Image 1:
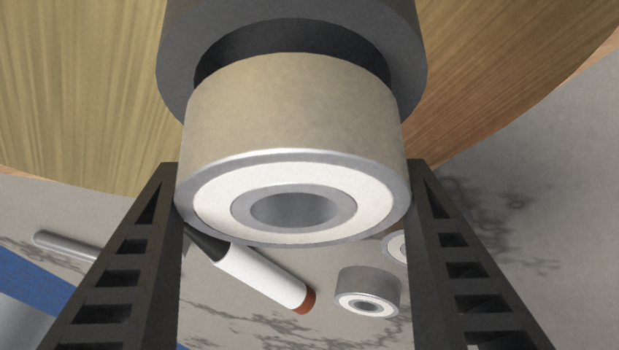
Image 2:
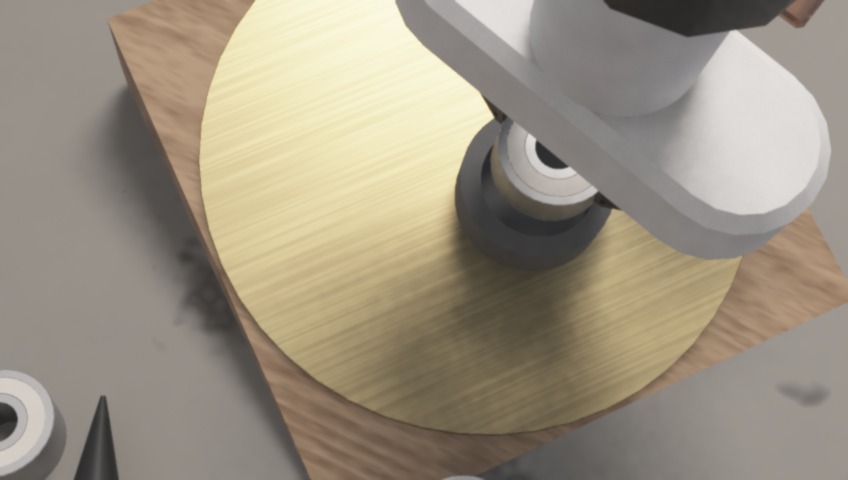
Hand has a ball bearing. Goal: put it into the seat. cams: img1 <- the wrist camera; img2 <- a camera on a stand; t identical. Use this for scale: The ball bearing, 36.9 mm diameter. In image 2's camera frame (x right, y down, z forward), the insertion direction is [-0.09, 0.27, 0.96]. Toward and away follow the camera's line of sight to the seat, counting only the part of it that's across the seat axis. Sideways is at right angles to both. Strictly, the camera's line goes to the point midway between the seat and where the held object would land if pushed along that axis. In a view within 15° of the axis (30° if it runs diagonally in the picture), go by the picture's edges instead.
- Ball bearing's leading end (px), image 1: (293, 128)
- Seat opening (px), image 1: (293, 95)
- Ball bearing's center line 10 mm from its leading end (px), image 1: (293, 178)
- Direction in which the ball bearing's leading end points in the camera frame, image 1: [-0.03, -0.88, 0.48]
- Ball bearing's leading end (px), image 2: (548, 164)
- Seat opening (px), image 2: (538, 180)
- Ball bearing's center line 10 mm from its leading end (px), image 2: (554, 154)
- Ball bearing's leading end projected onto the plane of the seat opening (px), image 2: (543, 174)
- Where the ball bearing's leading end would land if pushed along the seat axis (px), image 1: (292, 85)

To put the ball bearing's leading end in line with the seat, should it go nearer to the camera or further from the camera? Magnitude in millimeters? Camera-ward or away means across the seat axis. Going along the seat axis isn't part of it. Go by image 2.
2.7 mm nearer

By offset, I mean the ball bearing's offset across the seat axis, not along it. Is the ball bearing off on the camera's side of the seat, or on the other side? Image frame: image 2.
the other side
